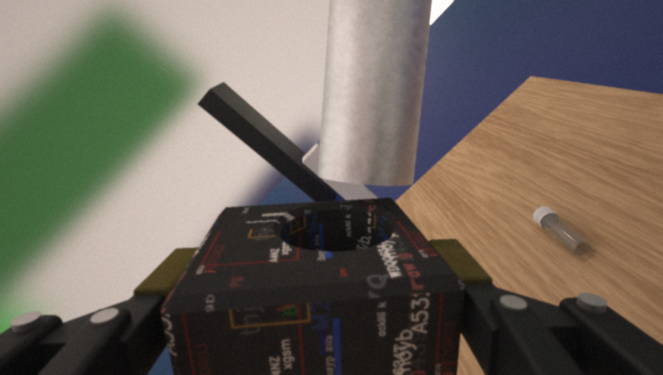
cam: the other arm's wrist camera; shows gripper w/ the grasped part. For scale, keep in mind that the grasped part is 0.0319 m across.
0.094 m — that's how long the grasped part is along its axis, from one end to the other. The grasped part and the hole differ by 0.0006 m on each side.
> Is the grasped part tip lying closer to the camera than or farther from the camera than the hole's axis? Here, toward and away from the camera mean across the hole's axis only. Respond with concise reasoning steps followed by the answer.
Tip at [364, 178], hole at [336, 222]
Gap along the axis ≈ 8.3 mm
Pushed straight in, it lands at [364, 202]
Its miss has a component of 20.2 px farther from the camera
Scale that way ≈ 1.1 px/mm
Offset = 20.2 / 1.1 = 18.4 mm
So: Farther

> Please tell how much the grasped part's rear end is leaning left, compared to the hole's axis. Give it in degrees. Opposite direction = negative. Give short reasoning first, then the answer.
Tip at [364, 178]
50 mm back along its center line: [378, 23]
If it were straight, that would be at [364, 16]
The difference has a component of 15.7 px right
At about 3.27 px/mm, that's 15.7 / 3.27 = 4.8 mm
Its rear end leans asin(4.8 / 50) = 6° that way, so its tip points left
So: -6

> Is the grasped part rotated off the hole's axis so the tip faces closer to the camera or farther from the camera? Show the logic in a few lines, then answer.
If it were straight, the grasped part would be seen about 75° from end-on
It's seen about 84° from end-on
Its rear end leans 84 - 75 = 9° farther from the camera, so its tip points closer to the camera
So: Closer

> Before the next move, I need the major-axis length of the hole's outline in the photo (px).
113

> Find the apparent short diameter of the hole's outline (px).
44

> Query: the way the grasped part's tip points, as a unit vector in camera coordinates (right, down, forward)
[-0.07, 0.99, 0.14]

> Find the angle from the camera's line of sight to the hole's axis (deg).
68

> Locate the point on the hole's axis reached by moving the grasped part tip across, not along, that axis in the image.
[335, 196]
